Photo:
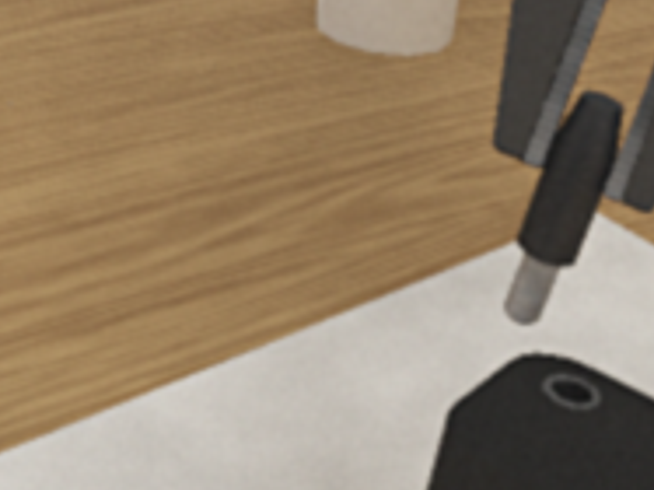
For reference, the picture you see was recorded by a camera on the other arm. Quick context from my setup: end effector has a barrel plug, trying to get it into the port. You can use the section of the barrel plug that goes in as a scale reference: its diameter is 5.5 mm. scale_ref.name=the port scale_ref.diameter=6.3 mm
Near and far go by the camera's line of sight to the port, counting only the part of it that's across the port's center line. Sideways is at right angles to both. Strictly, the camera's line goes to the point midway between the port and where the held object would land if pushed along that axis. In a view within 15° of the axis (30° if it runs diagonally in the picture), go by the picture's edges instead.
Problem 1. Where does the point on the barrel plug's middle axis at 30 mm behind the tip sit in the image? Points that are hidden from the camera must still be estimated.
x=594, y=123
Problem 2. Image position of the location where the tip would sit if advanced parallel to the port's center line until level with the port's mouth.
x=503, y=375
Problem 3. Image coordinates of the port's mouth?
x=571, y=391
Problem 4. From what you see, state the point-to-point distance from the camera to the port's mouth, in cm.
18.5 cm
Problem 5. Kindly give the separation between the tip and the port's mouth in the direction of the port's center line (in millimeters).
9.5 mm
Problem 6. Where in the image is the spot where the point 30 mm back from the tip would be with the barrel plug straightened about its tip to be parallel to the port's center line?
x=573, y=115
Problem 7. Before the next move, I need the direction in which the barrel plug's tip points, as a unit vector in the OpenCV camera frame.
[-0.20, 0.81, 0.55]
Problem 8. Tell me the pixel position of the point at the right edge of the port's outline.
x=592, y=398
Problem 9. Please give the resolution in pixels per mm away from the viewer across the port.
3.5
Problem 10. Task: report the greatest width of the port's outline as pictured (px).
44 px
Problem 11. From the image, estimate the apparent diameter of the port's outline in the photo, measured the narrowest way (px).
22 px
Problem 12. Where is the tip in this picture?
x=519, y=317
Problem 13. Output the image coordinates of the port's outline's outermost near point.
x=569, y=402
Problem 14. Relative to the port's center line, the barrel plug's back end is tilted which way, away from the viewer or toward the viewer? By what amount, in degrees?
Toward, 1 deg
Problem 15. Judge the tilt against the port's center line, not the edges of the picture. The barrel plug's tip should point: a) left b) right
b
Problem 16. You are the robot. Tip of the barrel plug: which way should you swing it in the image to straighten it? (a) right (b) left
a
